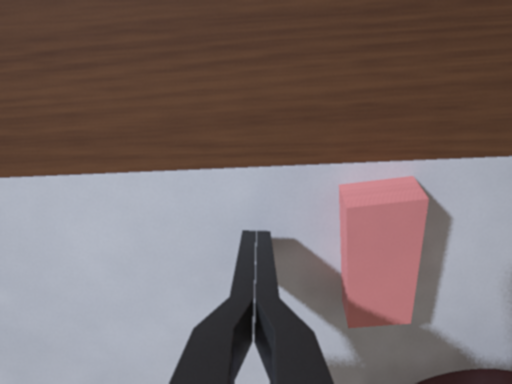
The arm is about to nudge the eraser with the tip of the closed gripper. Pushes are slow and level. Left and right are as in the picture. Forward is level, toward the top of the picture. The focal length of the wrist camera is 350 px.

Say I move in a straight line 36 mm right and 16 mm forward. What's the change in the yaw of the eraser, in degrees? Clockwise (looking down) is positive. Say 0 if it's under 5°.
26

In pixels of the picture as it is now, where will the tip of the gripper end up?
(373, 217)

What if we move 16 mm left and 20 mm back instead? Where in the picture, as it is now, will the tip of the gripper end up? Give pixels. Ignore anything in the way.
(212, 291)

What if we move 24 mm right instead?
(326, 253)
